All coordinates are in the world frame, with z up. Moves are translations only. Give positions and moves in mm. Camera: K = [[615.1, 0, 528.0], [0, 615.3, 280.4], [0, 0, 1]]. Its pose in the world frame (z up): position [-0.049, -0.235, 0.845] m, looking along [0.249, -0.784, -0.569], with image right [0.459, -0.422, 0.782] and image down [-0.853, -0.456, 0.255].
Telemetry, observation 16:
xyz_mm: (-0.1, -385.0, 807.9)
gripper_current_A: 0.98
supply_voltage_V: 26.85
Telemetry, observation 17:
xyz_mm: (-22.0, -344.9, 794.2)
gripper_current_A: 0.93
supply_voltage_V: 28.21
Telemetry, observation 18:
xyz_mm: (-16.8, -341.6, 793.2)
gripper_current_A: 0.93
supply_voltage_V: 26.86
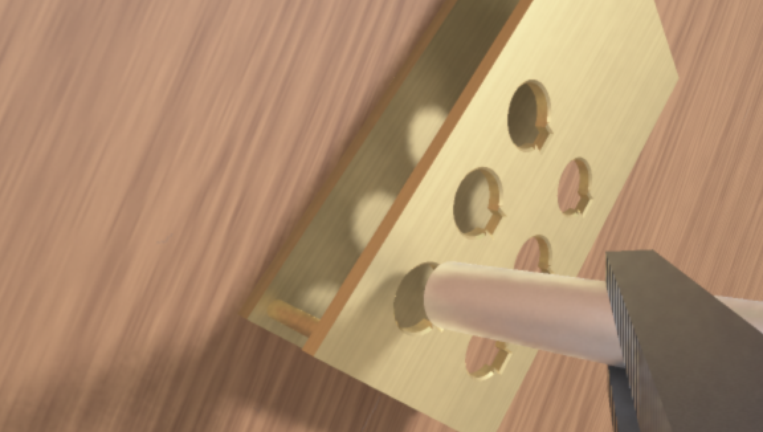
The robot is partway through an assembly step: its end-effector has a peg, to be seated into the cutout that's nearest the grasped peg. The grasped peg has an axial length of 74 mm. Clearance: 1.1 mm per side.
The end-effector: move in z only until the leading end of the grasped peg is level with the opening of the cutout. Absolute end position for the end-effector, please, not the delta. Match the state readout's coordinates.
(-16.8, -341.6, 781.0)
